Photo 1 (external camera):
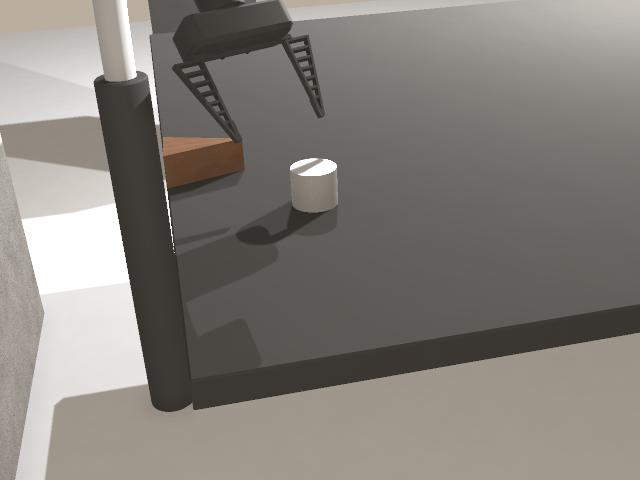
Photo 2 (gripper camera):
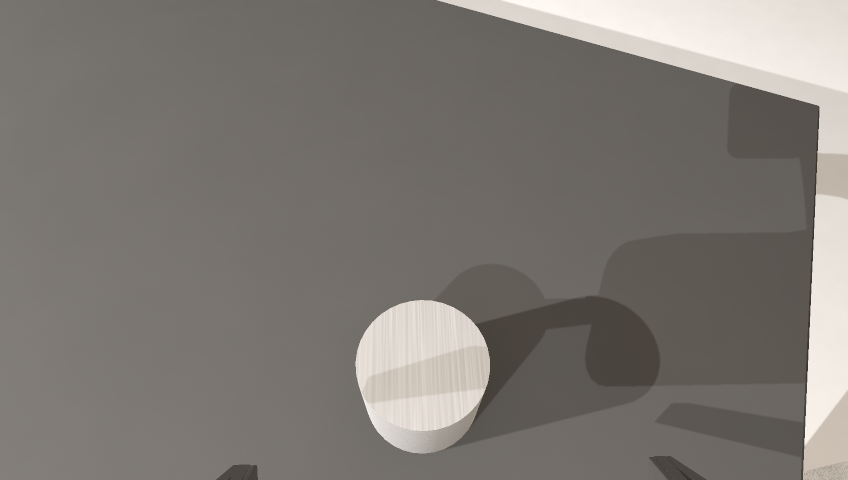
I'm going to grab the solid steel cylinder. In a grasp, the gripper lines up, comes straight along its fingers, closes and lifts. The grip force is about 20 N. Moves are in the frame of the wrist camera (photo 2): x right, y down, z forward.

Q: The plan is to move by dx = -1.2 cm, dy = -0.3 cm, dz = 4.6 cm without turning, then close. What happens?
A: It slips out of the fingers as they lift.

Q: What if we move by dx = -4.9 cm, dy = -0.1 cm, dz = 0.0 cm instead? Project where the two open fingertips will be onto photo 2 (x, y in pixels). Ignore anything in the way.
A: (80, 473) and (471, 465)

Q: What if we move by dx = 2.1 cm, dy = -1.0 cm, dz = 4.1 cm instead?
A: (356, 393) and (653, 388)

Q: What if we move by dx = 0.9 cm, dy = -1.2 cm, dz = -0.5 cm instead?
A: (287, 438) and (690, 431)

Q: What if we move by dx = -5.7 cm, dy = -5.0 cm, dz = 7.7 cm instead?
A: (184, 273) and (434, 269)

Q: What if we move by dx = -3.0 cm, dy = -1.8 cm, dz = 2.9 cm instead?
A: (195, 380) and (517, 374)
